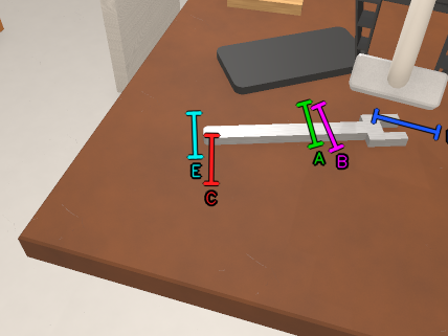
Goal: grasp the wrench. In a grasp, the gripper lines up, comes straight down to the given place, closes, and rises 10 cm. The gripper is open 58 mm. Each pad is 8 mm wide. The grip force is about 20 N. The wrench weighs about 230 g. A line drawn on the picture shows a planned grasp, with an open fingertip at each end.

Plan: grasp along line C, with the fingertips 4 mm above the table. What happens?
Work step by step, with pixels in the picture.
Open fingertips: (211, 135) and (211, 183)
Way in: a finger hits the wrench at (207, 131).
Answer: A finger hits the wrench on the way in.
